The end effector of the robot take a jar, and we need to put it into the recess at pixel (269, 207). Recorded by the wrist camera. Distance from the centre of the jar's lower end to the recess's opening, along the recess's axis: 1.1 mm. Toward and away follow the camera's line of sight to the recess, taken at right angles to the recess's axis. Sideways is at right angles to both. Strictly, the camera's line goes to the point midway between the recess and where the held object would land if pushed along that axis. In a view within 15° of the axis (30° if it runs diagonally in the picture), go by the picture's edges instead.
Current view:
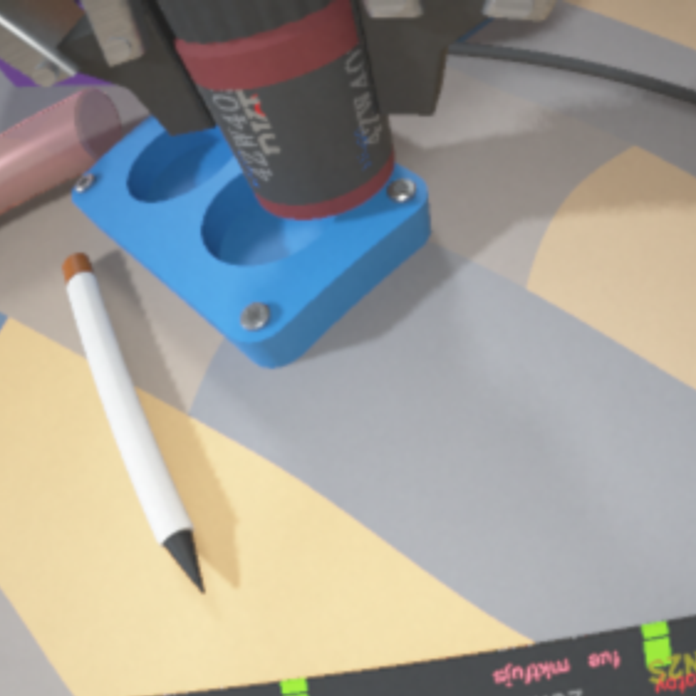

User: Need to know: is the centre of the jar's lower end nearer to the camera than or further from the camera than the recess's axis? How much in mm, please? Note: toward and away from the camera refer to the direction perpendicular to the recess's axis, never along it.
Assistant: further, 1.4 mm

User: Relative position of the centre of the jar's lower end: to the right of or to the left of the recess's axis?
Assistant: right

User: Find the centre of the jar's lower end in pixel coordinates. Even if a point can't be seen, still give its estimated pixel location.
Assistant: (325, 174)

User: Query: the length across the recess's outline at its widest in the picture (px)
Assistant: 151 px

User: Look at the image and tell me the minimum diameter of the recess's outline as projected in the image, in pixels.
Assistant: 96 px

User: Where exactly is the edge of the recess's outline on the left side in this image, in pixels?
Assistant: (202, 240)

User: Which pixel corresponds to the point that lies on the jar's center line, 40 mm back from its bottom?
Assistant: (270, 14)

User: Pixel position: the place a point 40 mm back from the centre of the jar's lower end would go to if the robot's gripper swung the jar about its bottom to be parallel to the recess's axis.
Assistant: (270, 14)

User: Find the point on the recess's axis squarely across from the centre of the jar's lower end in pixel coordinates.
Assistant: (267, 204)

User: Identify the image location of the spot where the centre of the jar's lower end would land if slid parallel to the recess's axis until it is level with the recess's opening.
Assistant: (327, 178)

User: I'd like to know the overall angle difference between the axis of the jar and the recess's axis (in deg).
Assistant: 0 degrees
